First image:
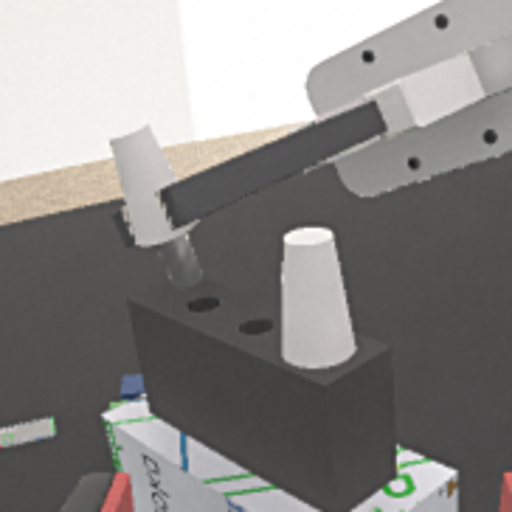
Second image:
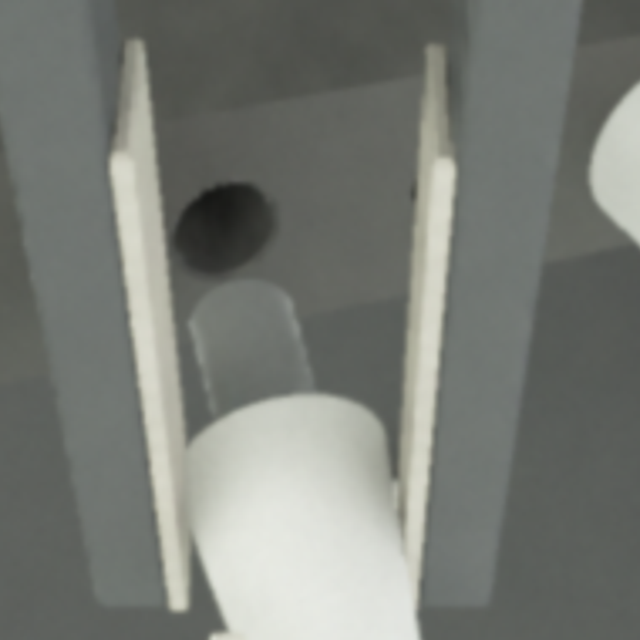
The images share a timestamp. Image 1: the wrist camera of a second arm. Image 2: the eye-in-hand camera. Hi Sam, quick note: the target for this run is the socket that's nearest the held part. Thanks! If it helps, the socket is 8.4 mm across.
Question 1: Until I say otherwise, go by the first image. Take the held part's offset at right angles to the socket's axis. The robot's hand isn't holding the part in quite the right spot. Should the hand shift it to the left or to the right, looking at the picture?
It should shift it to the right.
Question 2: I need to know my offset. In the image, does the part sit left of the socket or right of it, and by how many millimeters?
Left of it, 2.7 mm
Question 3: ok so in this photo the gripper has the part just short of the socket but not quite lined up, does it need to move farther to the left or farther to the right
farther to the right
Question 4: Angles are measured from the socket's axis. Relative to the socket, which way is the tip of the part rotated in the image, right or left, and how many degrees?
Right, 12.8 degrees
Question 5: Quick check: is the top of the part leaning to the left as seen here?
Yes.
